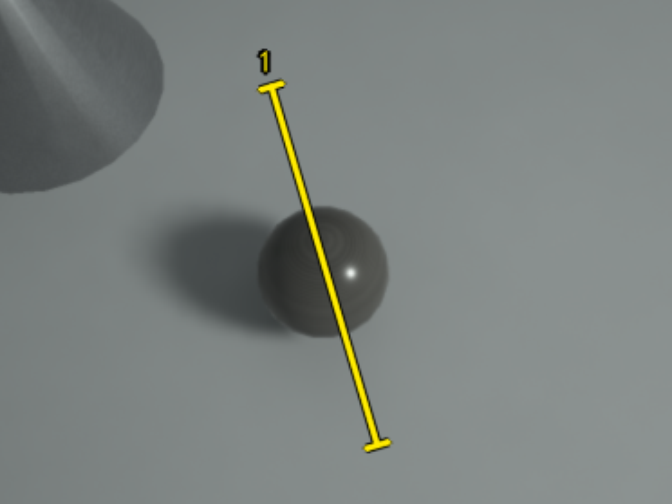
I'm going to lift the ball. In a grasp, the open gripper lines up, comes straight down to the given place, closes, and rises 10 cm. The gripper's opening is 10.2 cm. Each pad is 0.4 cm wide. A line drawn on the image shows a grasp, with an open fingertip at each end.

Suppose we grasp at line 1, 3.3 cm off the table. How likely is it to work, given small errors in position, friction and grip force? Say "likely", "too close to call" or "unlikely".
unlikely
